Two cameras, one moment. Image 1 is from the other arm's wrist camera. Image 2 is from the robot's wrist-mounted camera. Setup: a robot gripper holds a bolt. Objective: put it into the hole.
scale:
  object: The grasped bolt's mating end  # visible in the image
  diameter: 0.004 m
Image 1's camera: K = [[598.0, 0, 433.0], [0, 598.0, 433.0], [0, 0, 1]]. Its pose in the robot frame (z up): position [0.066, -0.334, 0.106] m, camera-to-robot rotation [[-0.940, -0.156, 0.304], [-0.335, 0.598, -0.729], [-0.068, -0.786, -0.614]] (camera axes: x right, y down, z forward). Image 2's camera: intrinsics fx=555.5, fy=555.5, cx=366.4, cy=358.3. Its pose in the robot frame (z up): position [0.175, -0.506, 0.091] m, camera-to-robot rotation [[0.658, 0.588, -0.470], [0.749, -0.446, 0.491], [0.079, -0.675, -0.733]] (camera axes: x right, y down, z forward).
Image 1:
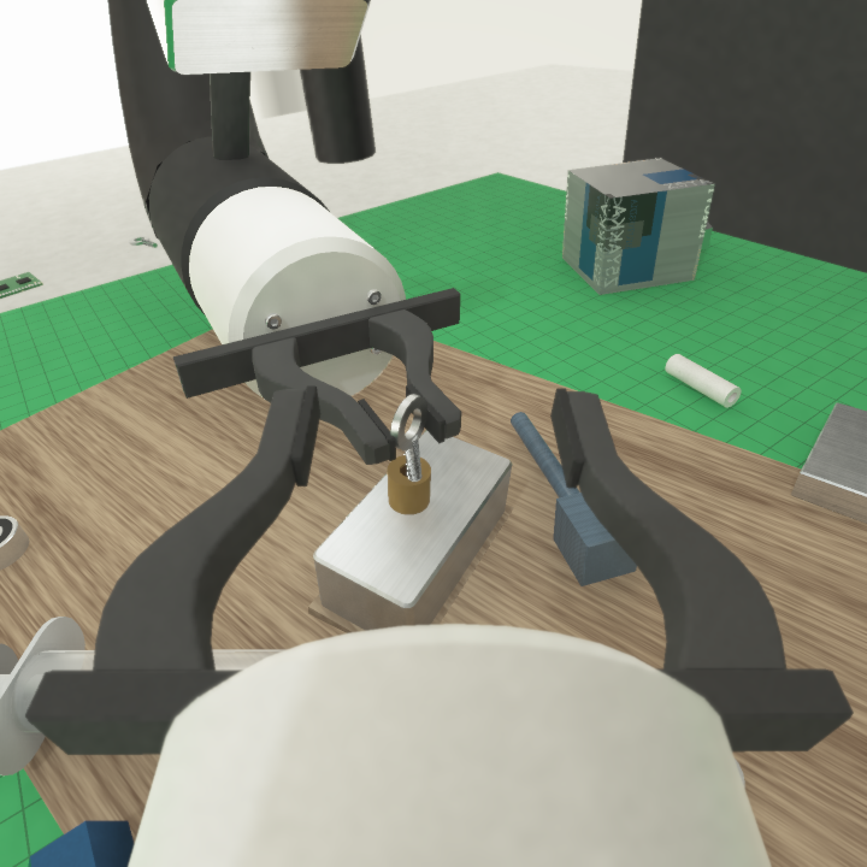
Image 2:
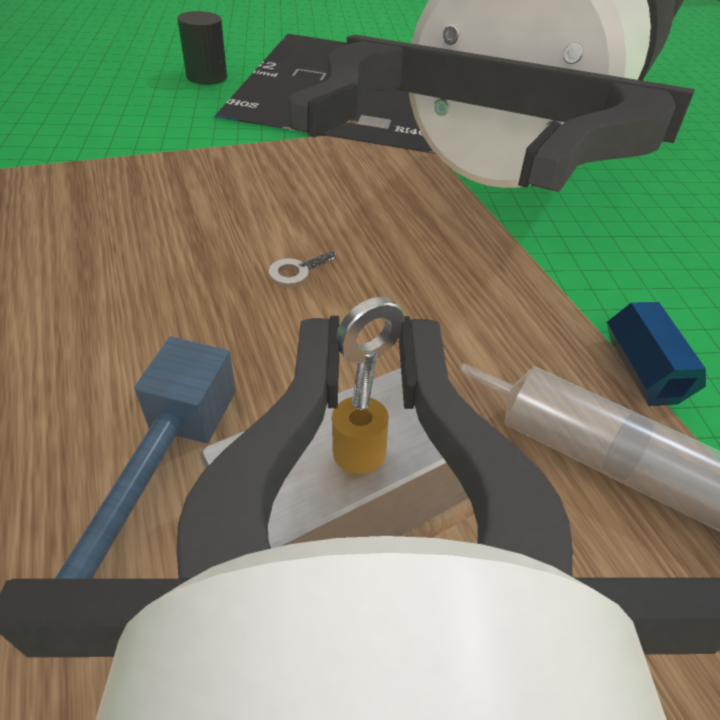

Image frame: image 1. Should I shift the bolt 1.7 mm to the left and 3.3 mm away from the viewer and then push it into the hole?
No. Swing the bolt's tail end 5° to the right and 2° away from the viewer, pivoting on its leading end. Then make that move, and slide it straight in.
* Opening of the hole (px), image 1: (409, 469)
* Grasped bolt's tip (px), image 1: (415, 477)
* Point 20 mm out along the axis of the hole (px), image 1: (409, 416)
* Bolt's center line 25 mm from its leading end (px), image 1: (408, 411)
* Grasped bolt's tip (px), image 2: (360, 403)
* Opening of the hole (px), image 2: (360, 416)
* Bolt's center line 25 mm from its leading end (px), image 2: (373, 316)
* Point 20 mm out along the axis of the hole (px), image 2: (361, 348)
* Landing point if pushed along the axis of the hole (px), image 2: (360, 404)
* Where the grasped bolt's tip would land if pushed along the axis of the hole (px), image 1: (415, 477)
